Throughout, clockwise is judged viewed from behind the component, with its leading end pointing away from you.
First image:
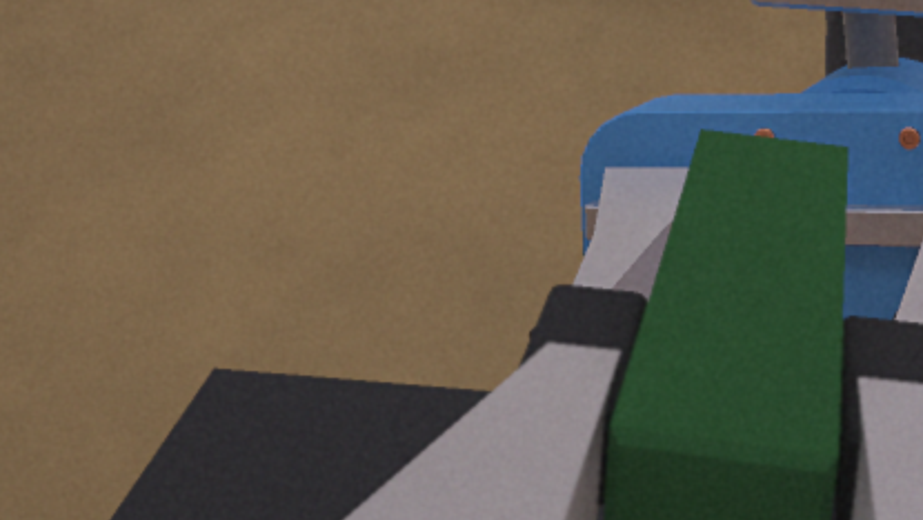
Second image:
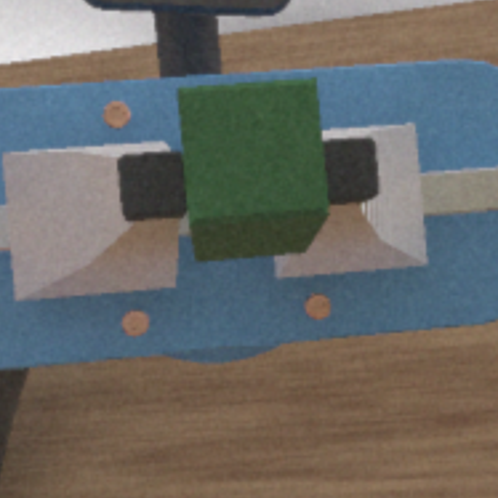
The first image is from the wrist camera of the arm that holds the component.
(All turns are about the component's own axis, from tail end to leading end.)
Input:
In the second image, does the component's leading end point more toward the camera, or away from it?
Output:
Toward
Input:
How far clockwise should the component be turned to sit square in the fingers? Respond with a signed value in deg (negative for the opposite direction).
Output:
0
